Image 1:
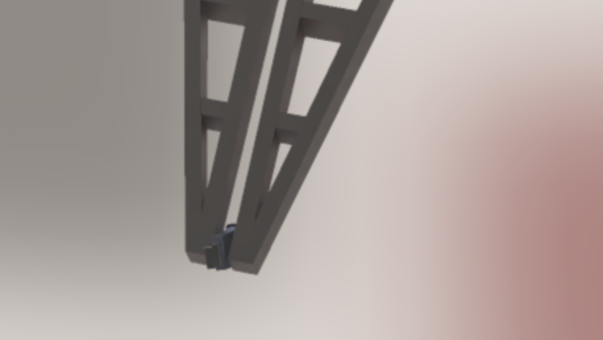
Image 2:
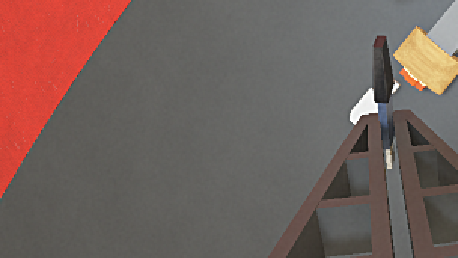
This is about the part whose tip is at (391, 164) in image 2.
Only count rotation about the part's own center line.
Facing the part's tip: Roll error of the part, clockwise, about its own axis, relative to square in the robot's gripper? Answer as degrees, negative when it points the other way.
-17
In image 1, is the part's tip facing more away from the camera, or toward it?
Toward
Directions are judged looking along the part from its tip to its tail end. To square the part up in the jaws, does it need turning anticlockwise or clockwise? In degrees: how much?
Clockwise, 17°
